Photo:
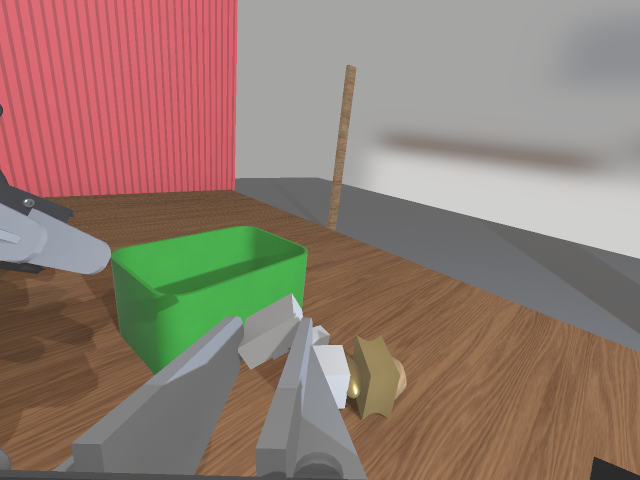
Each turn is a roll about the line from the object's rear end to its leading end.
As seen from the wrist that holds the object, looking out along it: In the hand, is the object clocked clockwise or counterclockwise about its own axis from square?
Counterclockwise
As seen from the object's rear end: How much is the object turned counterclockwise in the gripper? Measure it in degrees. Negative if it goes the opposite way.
+28
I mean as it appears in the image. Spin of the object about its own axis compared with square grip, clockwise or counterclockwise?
Counterclockwise
